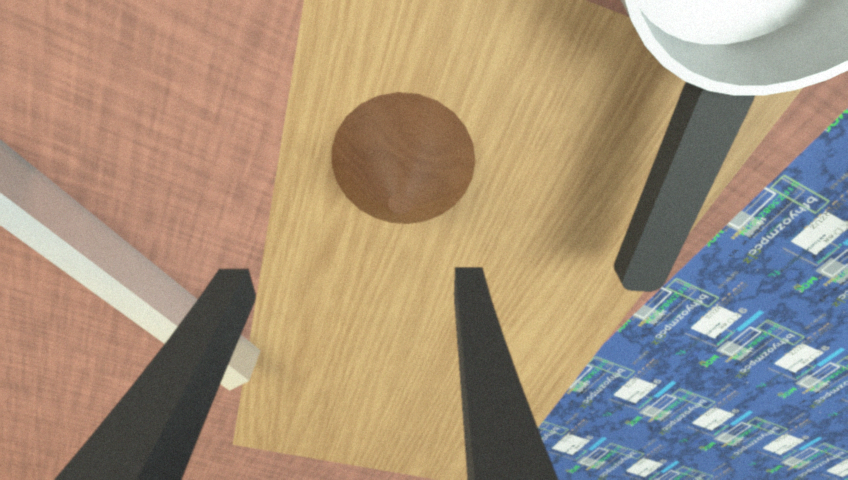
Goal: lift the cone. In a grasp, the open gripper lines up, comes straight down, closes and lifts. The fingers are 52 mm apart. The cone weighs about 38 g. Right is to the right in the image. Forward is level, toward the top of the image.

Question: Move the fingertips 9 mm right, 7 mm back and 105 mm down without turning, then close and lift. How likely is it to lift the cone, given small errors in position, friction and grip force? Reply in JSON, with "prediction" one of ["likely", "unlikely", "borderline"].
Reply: {"prediction": "unlikely"}

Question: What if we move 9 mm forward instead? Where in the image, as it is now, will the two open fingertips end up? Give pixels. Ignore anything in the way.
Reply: (244, 253) and (455, 252)

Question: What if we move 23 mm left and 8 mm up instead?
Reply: (149, 303) and (362, 302)

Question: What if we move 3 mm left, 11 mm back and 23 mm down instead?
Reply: (271, 260) and (439, 259)

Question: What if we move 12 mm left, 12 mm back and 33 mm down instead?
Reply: (253, 243) and (410, 242)

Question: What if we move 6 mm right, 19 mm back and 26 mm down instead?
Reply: (307, 275) and (467, 274)

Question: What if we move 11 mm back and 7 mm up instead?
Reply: (253, 329) and (454, 328)

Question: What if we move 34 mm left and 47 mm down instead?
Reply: (194, 192) and (347, 191)

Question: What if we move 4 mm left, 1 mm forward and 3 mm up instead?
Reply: (233, 285) and (440, 284)
